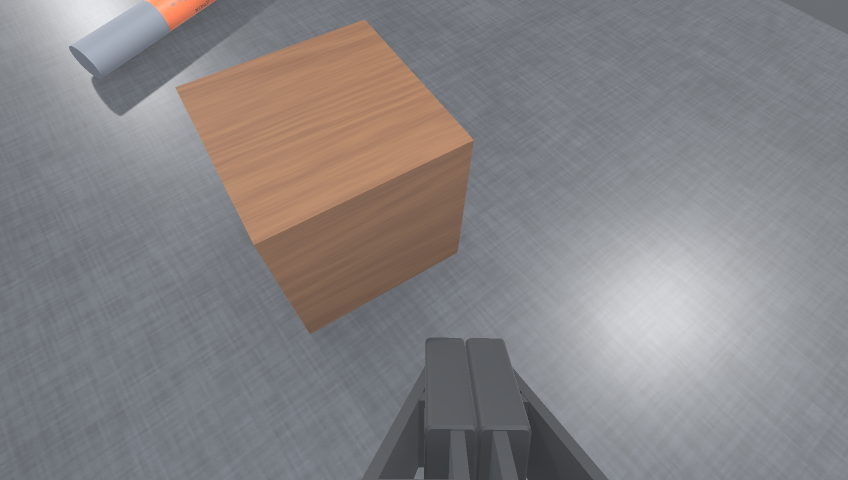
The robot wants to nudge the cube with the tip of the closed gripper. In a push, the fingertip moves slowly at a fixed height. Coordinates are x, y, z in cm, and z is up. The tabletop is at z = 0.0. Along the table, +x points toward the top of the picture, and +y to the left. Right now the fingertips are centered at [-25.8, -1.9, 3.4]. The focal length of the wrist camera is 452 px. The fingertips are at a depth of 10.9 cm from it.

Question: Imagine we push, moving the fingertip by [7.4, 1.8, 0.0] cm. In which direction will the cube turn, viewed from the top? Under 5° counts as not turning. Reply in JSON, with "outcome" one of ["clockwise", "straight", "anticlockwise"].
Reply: {"outcome": "anticlockwise"}
